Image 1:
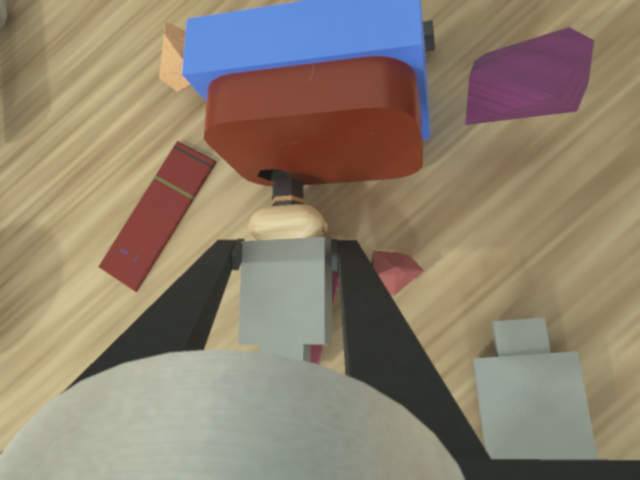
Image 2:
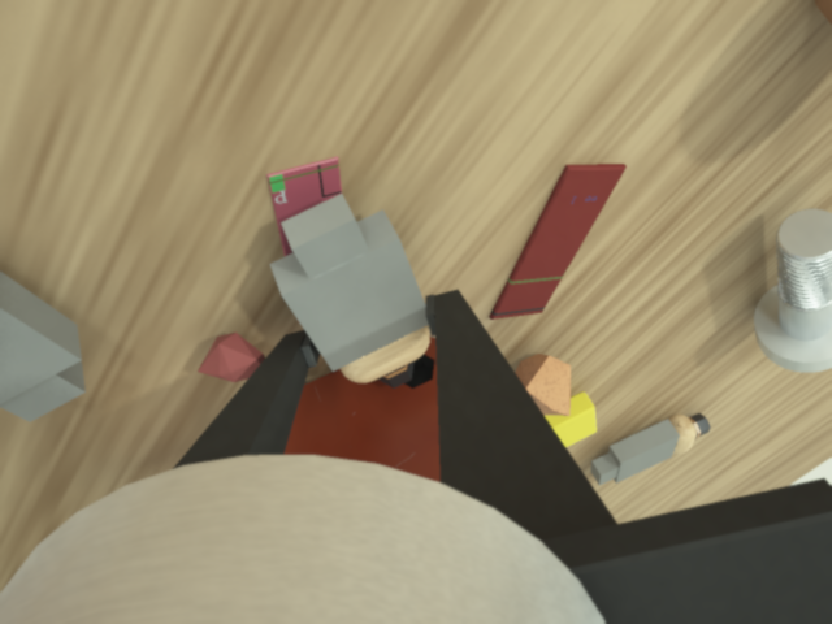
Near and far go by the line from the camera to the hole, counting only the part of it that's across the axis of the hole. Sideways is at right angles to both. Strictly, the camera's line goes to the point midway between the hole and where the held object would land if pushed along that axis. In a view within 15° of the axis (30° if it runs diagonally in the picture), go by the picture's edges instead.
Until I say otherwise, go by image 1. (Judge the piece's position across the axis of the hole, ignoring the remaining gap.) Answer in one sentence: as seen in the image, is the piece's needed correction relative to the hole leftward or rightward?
Its needed correction is leftward.
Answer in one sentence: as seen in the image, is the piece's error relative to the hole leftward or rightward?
Its error is rightward.
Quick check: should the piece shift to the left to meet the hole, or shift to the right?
It should shift to the left.
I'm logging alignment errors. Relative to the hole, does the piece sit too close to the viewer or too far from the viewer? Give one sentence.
It sits too close to the viewer.
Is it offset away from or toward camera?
Toward
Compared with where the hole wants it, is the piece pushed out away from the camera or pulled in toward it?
Pulled in
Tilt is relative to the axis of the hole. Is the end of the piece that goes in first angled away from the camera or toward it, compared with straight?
toward
